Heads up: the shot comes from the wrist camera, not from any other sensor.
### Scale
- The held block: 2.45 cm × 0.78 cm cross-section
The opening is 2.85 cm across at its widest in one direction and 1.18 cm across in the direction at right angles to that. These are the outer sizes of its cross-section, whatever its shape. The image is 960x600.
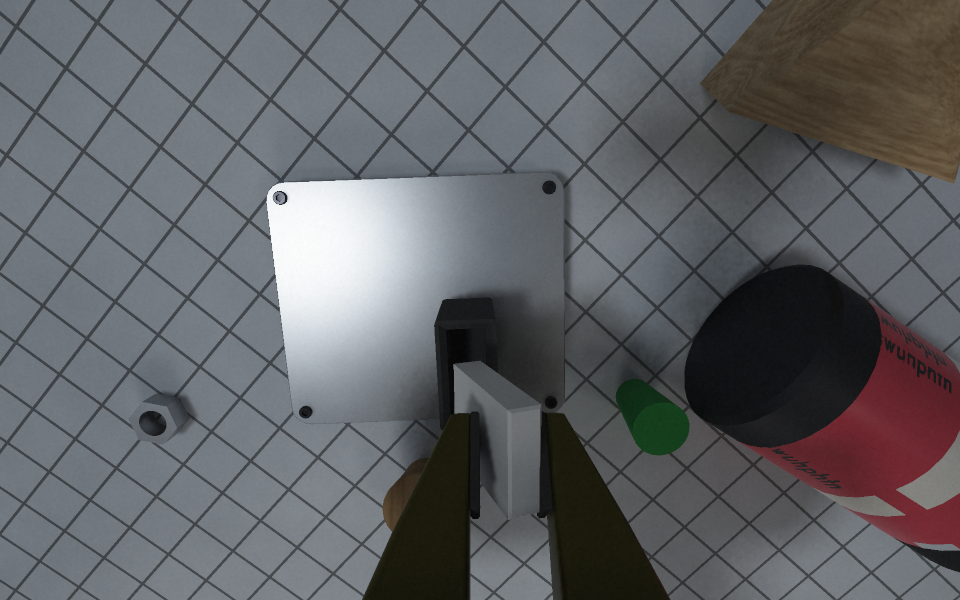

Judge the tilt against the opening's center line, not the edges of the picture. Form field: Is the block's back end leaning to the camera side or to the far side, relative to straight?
The back end leans 4° to the camera side.

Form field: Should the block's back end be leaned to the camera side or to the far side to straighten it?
The back end should be leaned 4° to the far side.

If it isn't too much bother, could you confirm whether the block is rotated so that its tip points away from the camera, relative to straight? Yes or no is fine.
Yes

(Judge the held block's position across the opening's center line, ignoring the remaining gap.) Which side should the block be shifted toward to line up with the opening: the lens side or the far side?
the lens side

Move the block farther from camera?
No

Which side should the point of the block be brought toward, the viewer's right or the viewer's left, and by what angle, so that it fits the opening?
The viewer's right, 20°

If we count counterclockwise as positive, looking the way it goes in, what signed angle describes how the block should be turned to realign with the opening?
2°

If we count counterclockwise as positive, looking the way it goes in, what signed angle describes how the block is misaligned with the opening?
-2°
